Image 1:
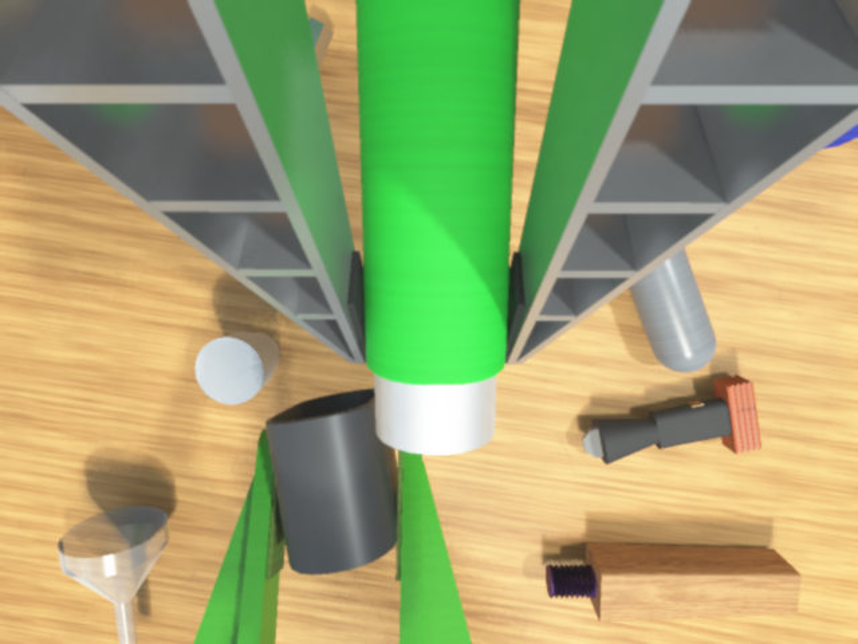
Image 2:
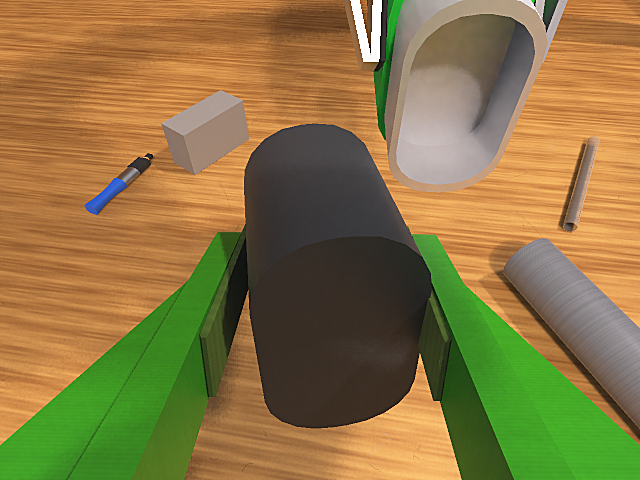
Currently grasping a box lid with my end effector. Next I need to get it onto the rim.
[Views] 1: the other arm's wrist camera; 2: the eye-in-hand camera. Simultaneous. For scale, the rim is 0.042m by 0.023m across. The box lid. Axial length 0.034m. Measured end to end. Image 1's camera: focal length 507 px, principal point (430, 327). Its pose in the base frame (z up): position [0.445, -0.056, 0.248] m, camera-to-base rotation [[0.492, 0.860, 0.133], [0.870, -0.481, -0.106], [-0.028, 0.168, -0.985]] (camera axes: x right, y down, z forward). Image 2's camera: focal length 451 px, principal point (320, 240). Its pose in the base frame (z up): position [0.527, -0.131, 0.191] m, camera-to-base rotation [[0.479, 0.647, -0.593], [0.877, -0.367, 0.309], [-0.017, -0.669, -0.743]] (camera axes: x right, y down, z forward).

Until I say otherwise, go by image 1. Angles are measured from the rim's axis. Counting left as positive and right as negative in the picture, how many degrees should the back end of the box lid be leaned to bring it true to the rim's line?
8°
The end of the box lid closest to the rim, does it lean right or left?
It leans left.
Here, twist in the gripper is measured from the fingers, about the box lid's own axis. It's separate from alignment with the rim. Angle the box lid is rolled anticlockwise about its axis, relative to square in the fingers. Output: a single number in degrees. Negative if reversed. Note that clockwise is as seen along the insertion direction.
+1
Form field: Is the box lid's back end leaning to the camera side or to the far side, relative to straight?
The back end leans 15° to the camera side.
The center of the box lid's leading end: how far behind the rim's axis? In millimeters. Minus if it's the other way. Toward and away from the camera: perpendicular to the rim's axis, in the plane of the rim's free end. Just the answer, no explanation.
+24.7
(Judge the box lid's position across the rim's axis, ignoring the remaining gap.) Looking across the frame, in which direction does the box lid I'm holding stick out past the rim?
To the left.
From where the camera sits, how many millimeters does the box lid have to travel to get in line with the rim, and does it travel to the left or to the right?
24.4 mm, to the right
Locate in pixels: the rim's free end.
(435, 405)
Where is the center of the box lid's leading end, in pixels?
(330, 403)
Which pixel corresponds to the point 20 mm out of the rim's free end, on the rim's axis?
(434, 488)
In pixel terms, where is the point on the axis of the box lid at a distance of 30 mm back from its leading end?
(350, 516)
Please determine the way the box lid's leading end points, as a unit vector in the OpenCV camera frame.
[-0.17, -0.99, 0.00]
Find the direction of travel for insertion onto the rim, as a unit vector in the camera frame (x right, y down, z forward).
[0.00, -0.97, -0.25]
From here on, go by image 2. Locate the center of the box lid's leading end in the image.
(311, 222)
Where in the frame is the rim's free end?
(457, 114)
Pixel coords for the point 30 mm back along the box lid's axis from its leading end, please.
(337, 332)
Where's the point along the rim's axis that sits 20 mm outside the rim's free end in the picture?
(478, 193)
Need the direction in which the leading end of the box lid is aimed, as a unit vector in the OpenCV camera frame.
[-0.15, -0.62, 0.77]
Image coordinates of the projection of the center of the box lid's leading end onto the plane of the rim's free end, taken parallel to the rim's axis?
(312, 192)
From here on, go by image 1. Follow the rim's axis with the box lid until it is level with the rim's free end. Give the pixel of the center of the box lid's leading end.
(329, 371)
